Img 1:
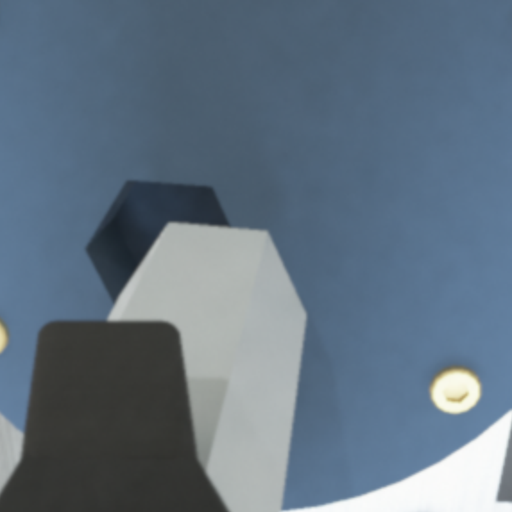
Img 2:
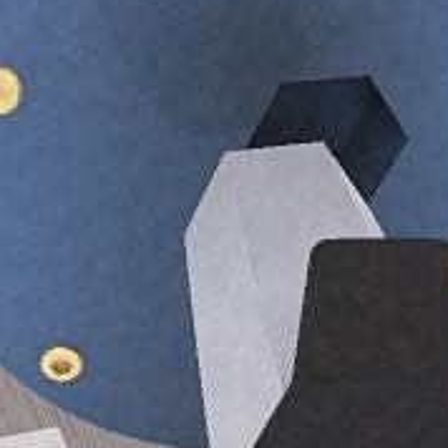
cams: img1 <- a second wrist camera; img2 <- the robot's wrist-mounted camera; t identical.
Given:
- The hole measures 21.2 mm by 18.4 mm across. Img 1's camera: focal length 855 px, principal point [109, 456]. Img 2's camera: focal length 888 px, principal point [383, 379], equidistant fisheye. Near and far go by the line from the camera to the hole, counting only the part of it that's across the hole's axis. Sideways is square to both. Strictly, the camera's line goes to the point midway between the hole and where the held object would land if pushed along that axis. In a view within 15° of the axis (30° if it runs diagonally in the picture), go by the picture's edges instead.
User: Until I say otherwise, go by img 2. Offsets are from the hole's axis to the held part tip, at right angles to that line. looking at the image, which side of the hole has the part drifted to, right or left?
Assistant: left
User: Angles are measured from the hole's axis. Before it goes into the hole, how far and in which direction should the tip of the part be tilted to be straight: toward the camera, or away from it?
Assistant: 6° toward the camera
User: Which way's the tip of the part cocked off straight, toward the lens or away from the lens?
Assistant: Away
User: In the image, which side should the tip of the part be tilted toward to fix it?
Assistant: Right
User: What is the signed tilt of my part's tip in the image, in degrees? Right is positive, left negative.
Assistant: -2°
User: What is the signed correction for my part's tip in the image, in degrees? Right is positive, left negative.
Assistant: 2°
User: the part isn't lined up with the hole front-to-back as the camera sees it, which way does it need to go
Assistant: back, away from the camera
